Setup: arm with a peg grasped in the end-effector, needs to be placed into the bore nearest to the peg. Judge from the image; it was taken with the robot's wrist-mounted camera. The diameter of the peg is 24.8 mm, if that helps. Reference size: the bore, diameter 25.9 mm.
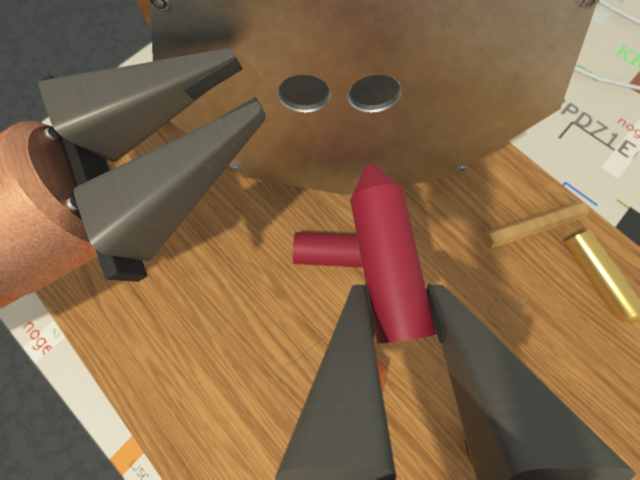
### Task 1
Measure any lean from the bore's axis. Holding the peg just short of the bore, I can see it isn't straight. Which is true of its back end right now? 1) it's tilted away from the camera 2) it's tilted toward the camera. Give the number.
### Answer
1
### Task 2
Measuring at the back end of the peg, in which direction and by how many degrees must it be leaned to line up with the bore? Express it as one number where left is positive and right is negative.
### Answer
+8°
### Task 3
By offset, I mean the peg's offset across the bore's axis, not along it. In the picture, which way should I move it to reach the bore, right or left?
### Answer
right
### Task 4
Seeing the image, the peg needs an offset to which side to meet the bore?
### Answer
The right
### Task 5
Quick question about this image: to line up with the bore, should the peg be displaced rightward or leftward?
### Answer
It should be displaced rightward.
